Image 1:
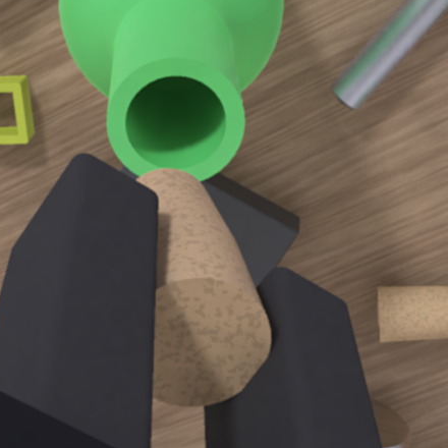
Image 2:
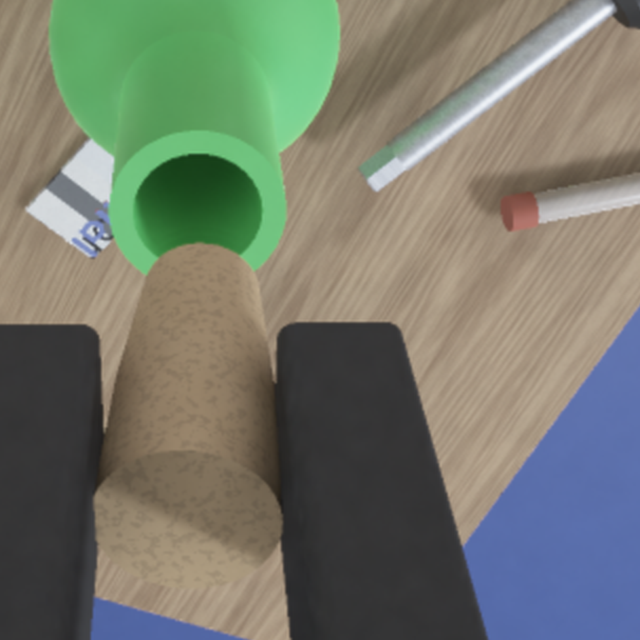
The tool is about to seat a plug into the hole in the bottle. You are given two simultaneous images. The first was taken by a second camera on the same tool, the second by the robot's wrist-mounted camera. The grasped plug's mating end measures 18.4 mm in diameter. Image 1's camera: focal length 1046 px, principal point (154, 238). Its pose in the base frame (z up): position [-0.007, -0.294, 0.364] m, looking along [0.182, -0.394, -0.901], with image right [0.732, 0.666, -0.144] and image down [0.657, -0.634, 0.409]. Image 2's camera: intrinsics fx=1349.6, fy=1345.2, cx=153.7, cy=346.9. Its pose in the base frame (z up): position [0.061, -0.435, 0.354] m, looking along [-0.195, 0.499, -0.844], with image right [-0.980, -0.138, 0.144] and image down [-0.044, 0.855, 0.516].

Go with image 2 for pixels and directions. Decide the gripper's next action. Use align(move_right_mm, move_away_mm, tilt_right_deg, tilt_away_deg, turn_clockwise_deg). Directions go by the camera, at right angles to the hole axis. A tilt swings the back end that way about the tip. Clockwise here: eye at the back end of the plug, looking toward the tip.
align(-0.3, 3.5, 3, -5, 0)
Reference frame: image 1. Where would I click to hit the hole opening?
(175, 123)
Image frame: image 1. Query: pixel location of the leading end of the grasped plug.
(165, 209)
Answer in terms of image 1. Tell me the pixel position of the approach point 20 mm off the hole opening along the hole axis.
(177, 169)
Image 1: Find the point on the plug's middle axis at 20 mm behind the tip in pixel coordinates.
(178, 266)
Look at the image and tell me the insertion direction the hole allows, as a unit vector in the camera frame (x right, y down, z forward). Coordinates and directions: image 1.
[0.00, -0.49, 0.87]
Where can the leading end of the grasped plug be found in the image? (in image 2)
(201, 292)
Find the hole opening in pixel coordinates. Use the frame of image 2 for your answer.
(197, 213)
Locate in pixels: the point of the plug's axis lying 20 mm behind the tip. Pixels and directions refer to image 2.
(194, 391)
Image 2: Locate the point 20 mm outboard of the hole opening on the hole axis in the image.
(199, 280)
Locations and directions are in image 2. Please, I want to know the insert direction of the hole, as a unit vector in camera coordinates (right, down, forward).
[0.02, -0.53, 0.85]
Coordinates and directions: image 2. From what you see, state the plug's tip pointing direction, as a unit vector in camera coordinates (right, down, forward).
[0.07, -0.60, 0.80]
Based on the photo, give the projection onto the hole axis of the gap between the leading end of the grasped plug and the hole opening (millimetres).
29 mm
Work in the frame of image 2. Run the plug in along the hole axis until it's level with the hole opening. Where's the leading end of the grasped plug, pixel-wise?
(199, 191)
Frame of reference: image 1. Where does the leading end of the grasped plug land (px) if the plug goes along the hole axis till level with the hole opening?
(164, 137)
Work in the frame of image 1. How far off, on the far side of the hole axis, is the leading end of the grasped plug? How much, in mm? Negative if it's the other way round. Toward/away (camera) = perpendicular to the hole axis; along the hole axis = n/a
+3
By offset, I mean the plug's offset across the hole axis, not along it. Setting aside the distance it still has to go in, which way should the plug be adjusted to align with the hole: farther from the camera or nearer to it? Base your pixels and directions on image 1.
Nearer
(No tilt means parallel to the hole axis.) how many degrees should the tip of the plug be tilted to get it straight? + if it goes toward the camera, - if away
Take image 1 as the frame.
+2°
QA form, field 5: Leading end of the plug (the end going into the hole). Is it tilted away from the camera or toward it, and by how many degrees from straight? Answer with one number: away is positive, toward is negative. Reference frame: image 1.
2°
